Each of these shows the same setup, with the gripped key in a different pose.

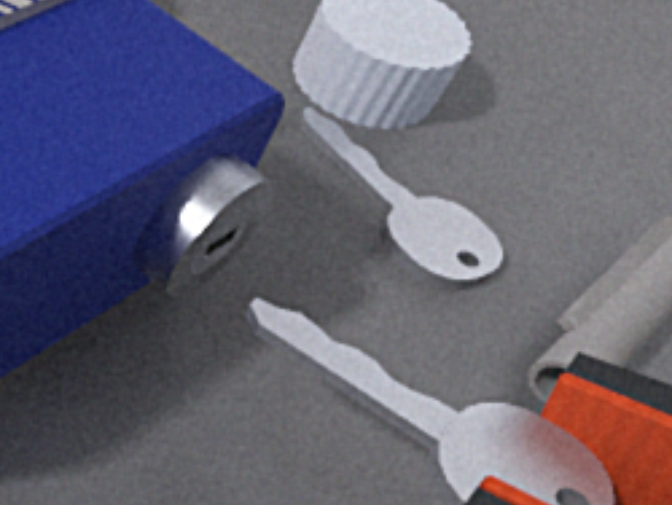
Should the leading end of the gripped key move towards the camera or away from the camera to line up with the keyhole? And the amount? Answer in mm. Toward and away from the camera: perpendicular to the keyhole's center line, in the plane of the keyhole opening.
Away, 3.5 mm
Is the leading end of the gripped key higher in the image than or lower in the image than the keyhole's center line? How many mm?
Lower, 4.2 mm
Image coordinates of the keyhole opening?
(220, 241)

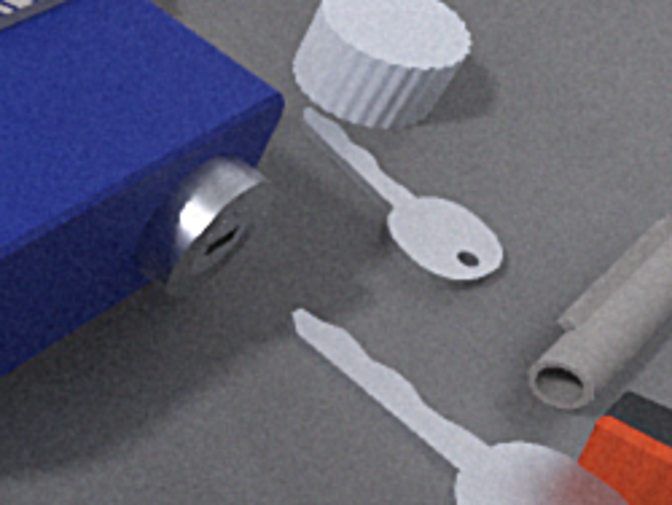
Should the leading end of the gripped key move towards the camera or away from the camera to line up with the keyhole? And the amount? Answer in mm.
Away, 1.0 mm
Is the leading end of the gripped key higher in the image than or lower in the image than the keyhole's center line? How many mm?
Lower, 1.5 mm
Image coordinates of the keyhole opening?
(220, 241)

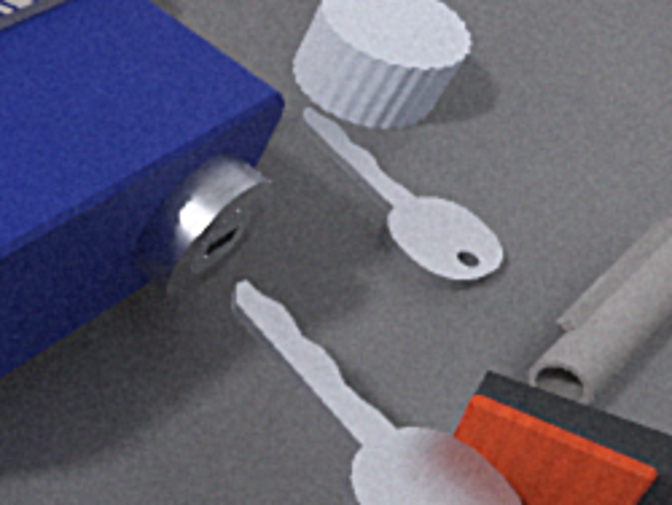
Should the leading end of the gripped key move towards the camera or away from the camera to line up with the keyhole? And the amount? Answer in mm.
Away, 0.4 mm
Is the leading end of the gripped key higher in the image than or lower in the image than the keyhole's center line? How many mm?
Lower, 3.4 mm
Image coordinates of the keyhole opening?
(220, 241)

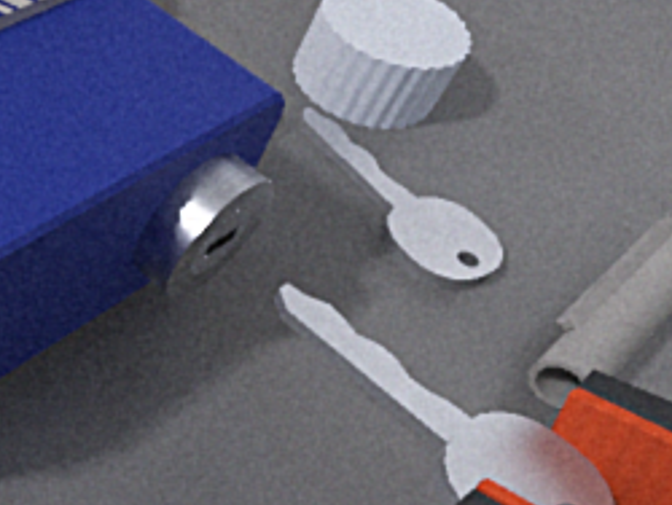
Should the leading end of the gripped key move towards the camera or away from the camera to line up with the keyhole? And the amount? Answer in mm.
0.0 mm
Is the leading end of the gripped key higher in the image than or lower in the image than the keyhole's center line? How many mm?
0.0 mm
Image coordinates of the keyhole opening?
(220, 241)

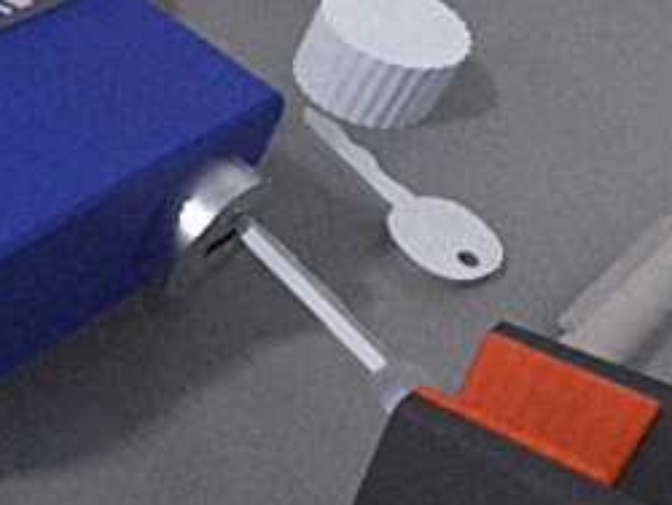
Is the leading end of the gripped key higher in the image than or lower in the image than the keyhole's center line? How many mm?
Higher, 4.2 mm
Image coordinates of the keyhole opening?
(220, 241)

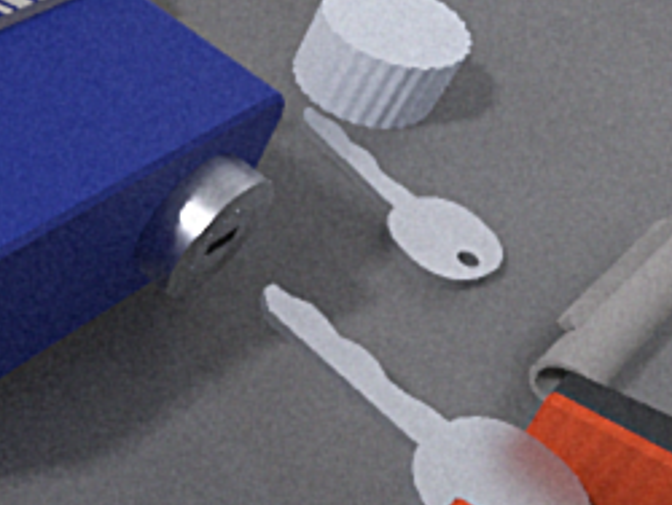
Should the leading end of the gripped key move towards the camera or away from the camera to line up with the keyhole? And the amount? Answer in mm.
Towards, 0.3 mm
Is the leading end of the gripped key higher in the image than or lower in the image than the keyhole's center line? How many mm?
Lower, 1.3 mm
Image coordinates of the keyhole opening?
(220, 241)

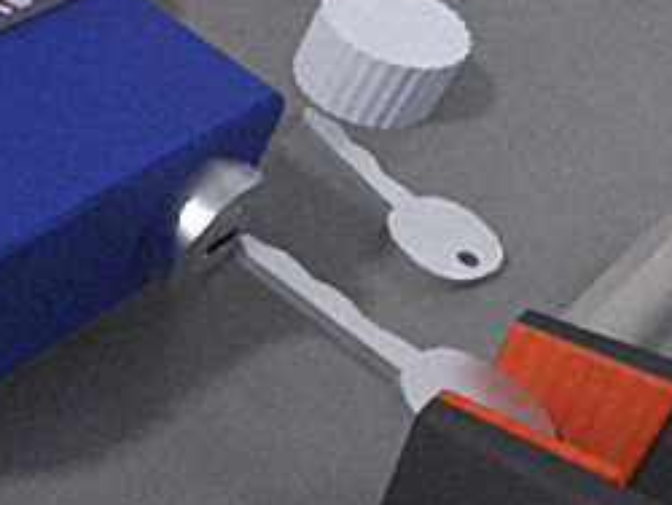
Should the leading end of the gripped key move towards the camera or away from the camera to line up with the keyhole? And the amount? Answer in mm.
Towards, 2.8 mm
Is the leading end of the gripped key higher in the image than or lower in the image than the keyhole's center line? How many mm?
Higher, 1.9 mm
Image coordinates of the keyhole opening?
(220, 241)
